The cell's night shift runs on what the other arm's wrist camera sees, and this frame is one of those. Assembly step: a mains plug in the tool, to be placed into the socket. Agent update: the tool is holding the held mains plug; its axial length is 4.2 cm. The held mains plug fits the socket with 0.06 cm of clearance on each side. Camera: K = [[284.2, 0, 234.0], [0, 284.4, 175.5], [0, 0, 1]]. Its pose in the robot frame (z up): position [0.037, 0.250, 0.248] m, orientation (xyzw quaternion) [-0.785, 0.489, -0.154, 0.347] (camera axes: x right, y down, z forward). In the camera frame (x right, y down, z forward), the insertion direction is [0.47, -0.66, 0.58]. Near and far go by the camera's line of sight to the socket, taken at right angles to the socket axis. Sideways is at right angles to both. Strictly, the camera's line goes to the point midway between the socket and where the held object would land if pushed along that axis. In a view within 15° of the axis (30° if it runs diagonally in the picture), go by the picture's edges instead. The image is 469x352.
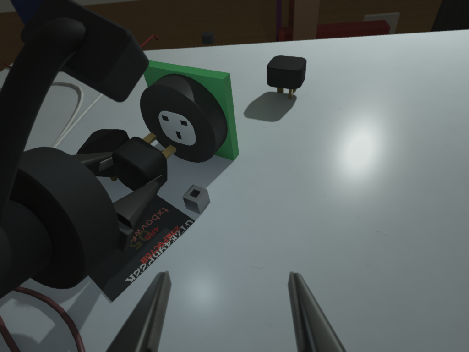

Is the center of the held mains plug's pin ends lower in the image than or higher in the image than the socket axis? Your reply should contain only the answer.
lower

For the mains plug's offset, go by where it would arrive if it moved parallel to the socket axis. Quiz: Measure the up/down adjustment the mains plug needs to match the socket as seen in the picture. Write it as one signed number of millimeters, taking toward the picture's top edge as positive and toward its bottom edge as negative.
+4.4 mm

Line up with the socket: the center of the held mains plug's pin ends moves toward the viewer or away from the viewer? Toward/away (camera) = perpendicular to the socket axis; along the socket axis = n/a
toward

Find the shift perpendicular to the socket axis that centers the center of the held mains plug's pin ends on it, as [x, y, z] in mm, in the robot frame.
[0.0, 0.5, 5.6]

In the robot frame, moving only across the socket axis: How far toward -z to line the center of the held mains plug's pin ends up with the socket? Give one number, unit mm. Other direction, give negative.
-5.6

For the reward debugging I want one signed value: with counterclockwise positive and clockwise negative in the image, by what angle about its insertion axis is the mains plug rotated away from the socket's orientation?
-18°

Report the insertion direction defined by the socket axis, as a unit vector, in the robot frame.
[1.00, 0.00, 0.00]

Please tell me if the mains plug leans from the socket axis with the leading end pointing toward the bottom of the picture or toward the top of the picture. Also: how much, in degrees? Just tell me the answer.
down, 3°

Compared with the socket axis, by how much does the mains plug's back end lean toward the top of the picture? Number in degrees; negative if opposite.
3
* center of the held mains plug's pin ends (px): (163, 148)
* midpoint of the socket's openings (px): (176, 129)
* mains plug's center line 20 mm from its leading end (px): (148, 161)
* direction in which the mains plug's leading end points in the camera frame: [0.52, -0.63, 0.57]
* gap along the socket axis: 23.3 mm
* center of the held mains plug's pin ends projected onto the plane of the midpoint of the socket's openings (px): (178, 133)
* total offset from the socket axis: 5.6 mm
